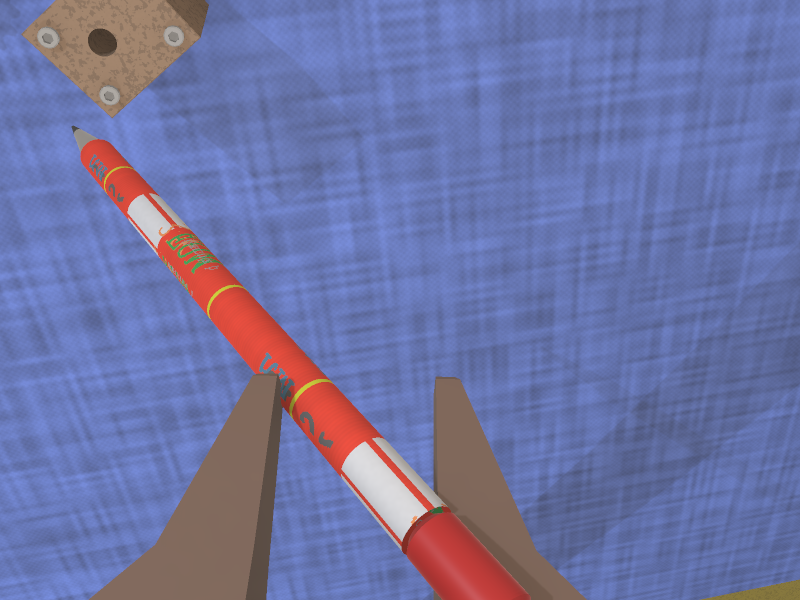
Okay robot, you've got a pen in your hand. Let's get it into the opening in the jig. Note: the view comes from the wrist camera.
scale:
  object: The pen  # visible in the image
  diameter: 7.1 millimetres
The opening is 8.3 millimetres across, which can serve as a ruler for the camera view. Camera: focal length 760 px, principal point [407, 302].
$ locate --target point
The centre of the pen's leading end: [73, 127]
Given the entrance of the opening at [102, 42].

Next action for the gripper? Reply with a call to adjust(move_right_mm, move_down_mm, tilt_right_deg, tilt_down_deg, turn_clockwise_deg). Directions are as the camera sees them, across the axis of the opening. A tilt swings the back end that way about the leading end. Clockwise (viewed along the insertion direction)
adjust(-6.1, 0.0, -27, -5, 0)
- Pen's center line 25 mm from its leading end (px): [112, 171]
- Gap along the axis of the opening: 75.4 mm
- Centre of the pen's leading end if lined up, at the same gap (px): [44, 128]
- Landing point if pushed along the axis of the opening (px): [123, 41]
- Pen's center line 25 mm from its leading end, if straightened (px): [47, 171]
